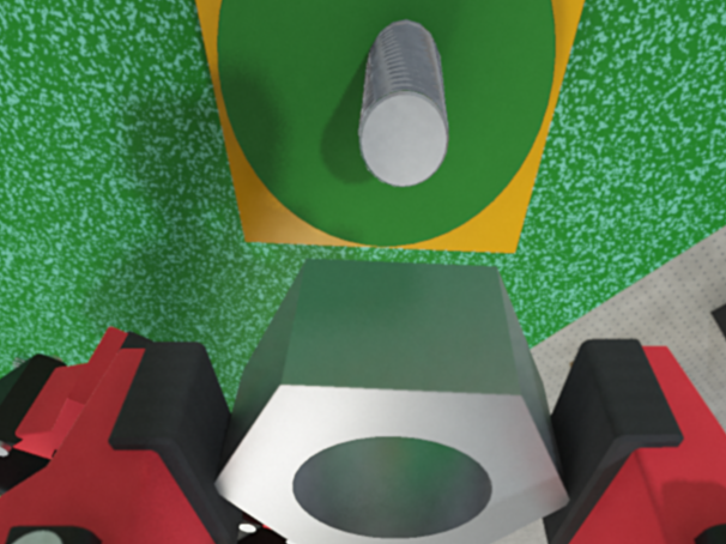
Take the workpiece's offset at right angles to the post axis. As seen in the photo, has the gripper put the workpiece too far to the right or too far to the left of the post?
It has put it too far to the left.
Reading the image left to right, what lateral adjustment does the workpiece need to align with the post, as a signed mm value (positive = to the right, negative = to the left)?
+1.6 mm
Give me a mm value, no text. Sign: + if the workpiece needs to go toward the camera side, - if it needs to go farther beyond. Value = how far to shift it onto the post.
-3.9
